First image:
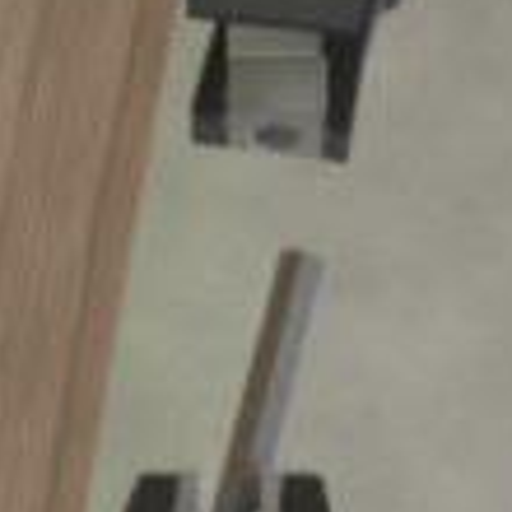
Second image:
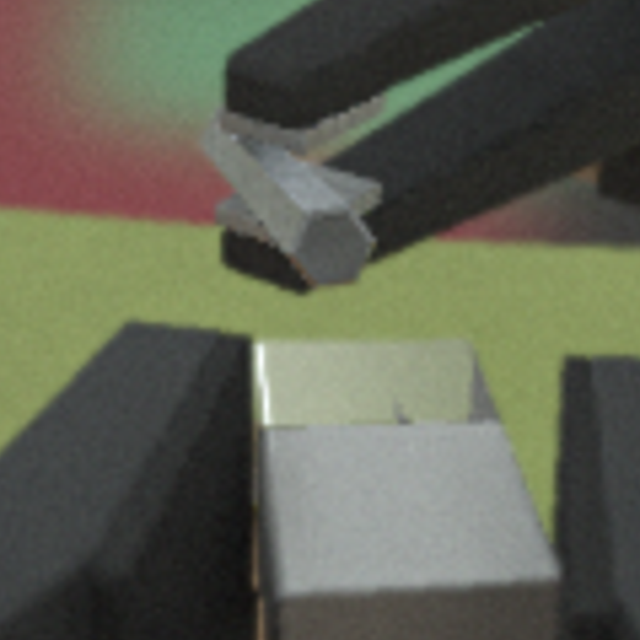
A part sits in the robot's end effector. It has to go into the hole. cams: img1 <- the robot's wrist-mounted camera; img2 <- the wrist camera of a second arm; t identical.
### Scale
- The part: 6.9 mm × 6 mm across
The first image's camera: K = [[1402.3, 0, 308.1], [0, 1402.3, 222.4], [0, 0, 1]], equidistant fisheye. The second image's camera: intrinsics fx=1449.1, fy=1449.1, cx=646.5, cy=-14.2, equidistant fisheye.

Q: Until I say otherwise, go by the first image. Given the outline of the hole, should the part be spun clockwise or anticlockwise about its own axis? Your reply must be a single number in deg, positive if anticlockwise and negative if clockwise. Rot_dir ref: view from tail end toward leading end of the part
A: +6

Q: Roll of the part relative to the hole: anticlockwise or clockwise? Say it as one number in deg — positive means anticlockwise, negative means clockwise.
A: -6
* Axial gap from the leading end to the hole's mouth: 1.8 cm

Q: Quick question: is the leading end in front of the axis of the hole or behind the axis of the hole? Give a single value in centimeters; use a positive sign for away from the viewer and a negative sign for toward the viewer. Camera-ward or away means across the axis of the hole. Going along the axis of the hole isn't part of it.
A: 0.0
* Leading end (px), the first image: (302, 257)
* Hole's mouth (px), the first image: (275, 138)

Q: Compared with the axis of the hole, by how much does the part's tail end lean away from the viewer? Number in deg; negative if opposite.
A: +7

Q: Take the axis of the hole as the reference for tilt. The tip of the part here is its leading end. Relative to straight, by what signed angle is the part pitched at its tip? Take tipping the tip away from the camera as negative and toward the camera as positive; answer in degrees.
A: +7°
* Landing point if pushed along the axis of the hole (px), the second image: (362, 378)

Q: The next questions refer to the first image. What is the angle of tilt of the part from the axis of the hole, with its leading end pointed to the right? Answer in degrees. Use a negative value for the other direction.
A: +14

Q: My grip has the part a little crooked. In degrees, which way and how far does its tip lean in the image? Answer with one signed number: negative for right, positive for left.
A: -14°
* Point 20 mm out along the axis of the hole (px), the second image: (327, 284)
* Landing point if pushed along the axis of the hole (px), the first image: (302, 138)
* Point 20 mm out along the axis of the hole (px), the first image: (273, 268)
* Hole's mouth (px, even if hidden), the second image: (359, 429)
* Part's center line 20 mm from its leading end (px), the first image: (265, 398)
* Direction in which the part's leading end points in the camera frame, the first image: [0.24, -0.91, 0.35]
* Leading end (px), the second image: (332, 249)
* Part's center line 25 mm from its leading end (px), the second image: (275, 188)

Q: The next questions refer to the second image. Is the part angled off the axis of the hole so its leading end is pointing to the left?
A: No

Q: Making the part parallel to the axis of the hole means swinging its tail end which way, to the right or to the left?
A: Right
